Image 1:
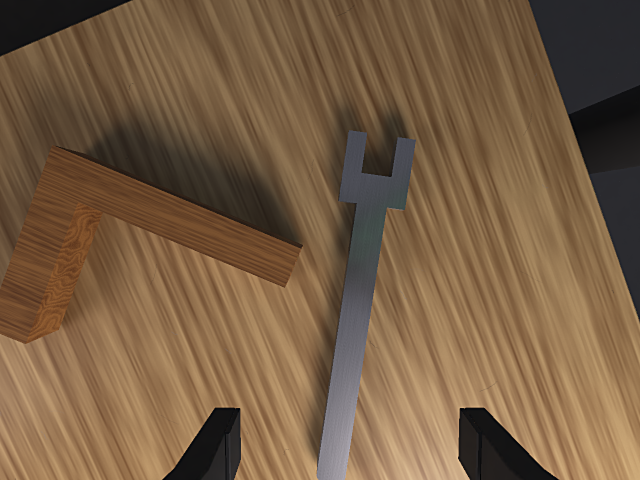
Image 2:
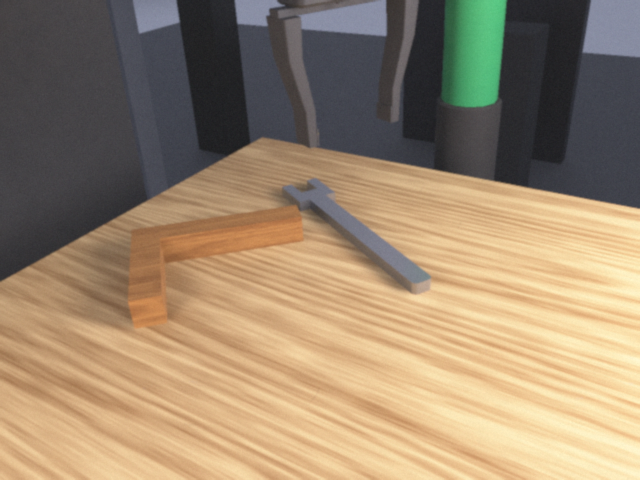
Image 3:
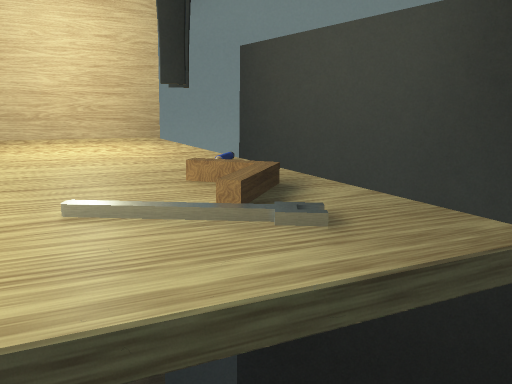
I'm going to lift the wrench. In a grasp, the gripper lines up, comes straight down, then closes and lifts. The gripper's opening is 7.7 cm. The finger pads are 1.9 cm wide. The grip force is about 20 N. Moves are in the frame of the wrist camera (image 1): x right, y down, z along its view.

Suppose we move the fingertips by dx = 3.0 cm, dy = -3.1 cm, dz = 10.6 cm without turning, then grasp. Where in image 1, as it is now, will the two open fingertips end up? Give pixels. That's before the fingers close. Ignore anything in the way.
[323, 296] and [440, 296]

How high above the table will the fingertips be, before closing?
0.4 cm

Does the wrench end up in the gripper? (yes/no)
yes

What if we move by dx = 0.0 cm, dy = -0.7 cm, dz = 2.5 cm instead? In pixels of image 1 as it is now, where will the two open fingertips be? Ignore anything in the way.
[254, 384] and [435, 384]

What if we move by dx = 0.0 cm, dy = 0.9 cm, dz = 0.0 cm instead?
[240, 459] and [458, 460]

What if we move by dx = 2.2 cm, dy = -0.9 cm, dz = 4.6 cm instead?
[306, 362] and [465, 362]

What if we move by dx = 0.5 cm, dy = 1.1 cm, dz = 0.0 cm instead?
[256, 463] and [473, 463]

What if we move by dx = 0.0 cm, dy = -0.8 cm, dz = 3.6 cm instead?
[258, 371] and [427, 371]

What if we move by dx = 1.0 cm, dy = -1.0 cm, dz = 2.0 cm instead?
[275, 382] and [461, 382]

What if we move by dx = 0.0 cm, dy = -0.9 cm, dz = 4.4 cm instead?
[261, 363] and [422, 363]
